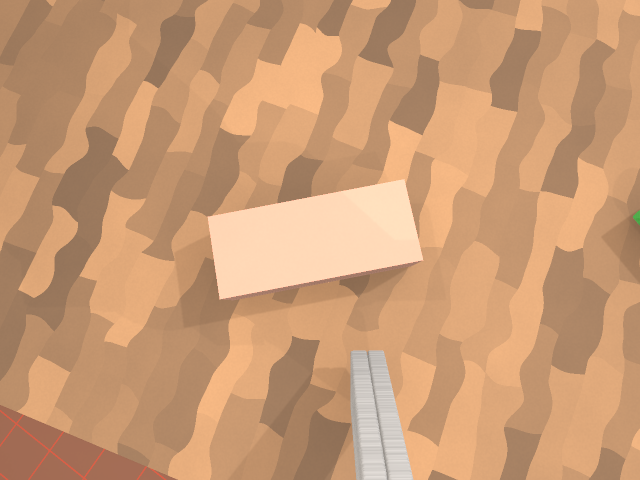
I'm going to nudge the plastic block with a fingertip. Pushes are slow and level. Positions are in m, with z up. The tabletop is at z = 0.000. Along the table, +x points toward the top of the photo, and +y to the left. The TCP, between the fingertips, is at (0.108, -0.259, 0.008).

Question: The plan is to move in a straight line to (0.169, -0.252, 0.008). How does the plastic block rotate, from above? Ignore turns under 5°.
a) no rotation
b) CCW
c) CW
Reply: b
